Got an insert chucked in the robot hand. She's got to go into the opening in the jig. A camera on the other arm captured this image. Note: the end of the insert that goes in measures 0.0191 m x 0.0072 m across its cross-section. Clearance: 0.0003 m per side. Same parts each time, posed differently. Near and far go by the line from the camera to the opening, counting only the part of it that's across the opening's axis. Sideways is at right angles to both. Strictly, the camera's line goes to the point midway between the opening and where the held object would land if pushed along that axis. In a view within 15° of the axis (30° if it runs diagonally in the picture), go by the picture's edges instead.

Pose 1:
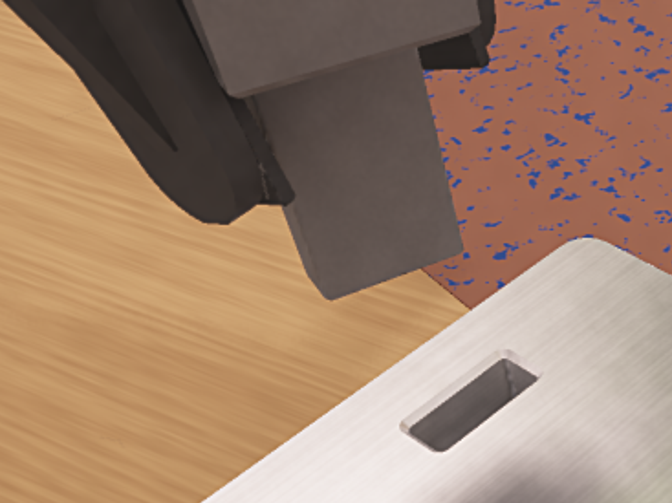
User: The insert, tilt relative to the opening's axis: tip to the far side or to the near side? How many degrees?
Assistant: 1° to the near side

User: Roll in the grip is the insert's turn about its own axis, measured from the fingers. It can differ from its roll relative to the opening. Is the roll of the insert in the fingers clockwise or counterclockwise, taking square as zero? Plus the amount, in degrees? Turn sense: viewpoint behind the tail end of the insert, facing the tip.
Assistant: 25° clockwise

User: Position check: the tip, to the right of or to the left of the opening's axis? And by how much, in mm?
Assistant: 5 mm left

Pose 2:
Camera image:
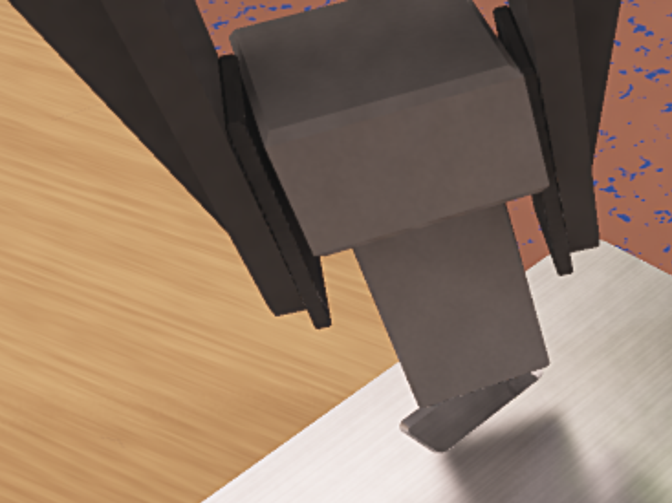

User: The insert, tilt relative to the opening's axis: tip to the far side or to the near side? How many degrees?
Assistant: 3° to the near side

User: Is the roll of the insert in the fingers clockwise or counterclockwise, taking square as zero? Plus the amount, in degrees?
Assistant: 6° counterclockwise

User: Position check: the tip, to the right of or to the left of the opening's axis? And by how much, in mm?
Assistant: 2 mm right

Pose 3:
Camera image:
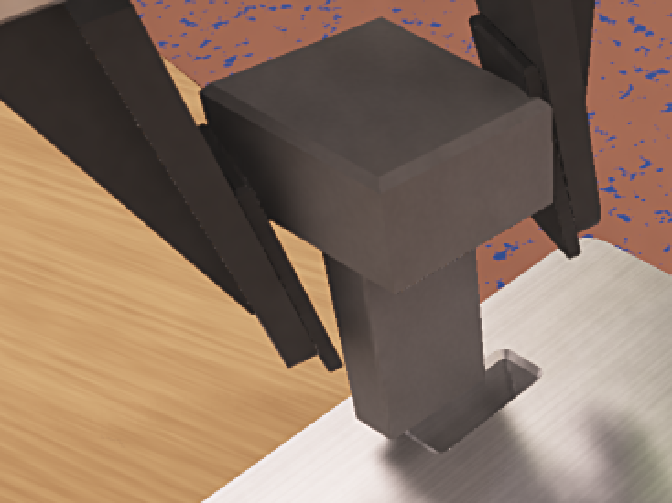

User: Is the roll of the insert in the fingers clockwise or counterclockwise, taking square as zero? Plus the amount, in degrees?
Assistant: 22° counterclockwise

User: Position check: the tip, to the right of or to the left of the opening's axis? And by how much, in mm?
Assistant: 7 mm left

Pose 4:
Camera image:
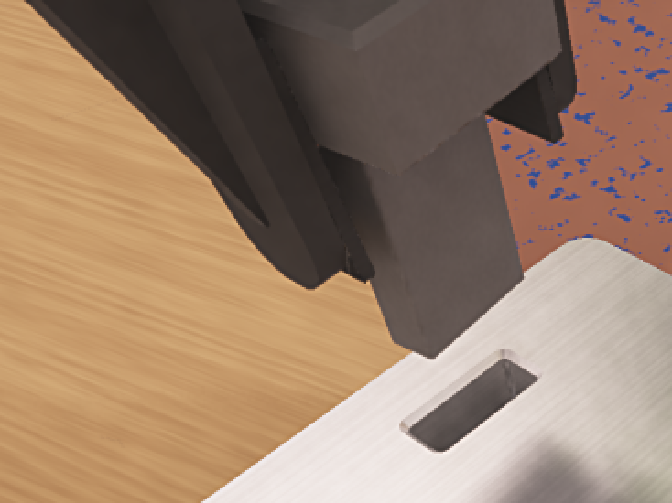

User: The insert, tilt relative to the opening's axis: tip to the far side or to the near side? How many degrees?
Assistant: 0°

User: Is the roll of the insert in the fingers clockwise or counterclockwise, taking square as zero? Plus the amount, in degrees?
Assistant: 7° counterclockwise

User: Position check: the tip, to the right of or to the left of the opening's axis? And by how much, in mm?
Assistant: 2 mm right

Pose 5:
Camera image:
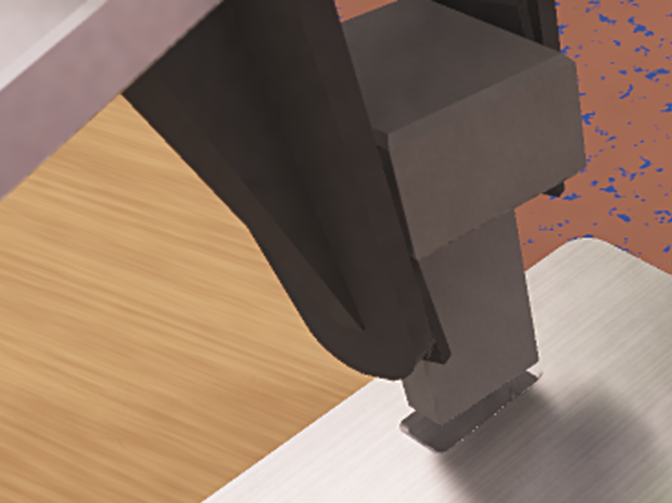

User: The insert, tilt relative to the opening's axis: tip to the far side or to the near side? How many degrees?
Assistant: 4° to the near side

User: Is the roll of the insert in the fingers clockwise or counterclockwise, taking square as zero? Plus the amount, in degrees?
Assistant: 19° clockwise

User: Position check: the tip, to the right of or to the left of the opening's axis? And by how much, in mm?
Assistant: 1 mm right

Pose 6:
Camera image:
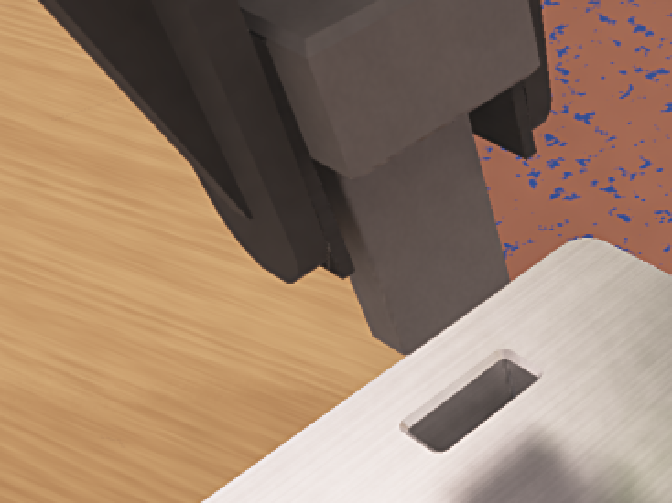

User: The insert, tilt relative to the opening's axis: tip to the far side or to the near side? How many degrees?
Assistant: 0°

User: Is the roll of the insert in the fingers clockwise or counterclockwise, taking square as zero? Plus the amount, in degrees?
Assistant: 0°

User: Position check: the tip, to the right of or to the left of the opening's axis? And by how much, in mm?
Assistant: 0 mm
